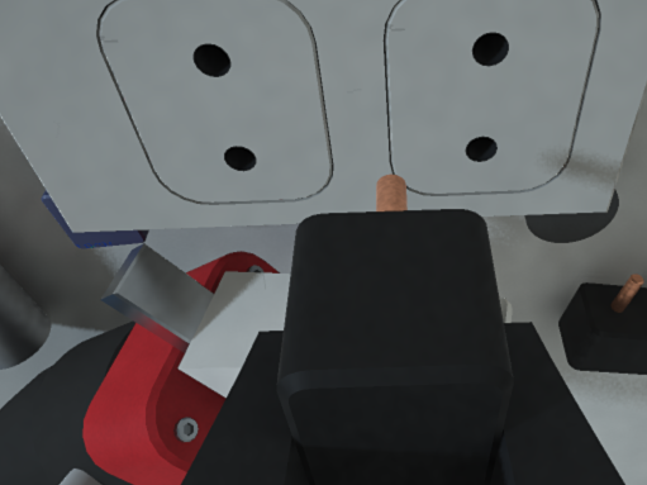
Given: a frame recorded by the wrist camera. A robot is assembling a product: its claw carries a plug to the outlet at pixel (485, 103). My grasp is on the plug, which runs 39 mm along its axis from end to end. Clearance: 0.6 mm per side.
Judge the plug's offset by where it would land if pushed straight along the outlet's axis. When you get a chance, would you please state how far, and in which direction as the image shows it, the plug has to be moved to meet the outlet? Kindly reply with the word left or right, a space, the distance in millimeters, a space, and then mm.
right 17 mm
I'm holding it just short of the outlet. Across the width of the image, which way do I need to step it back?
To the right.
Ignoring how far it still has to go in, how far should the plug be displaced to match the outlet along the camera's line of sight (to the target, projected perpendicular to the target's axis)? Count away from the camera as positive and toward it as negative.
-9 mm
